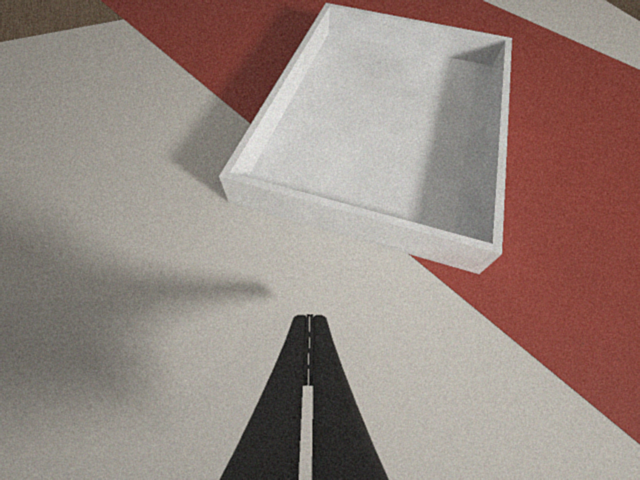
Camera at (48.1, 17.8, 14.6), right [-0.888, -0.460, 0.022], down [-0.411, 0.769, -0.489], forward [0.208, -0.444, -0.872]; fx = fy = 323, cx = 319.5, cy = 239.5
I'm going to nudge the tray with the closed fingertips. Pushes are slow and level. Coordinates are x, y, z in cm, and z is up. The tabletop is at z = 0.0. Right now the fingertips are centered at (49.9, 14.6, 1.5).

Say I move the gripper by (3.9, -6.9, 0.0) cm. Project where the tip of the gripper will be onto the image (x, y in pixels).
(307, 169)

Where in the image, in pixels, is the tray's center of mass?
(385, 117)

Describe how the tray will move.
It slides, and turns clockwise by about 5° (seen from above).
